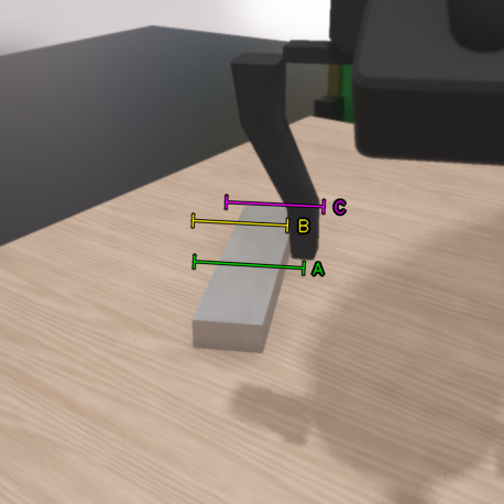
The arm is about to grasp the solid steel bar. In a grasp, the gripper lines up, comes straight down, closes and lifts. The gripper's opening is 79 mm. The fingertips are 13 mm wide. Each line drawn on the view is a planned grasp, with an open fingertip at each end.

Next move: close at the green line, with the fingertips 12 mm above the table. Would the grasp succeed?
Yes.
